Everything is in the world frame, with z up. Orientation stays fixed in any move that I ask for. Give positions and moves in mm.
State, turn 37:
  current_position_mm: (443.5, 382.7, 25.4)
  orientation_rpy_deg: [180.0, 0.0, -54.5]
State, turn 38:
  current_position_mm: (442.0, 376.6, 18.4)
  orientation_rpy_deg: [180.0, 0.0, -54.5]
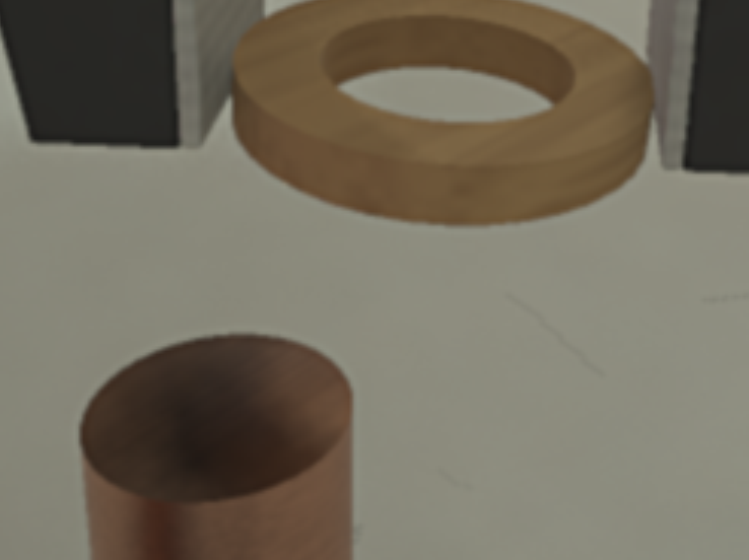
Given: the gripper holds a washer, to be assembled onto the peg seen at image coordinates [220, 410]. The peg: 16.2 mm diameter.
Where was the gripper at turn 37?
(443.5, 382.7, 25.4)
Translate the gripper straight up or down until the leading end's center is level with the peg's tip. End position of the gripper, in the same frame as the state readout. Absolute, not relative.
(442.0, 376.6, 5.6)
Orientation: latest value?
[180.0, 0.0, -54.5]
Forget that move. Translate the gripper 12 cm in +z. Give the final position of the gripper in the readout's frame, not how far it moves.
(442.0, 376.6, 138.4)
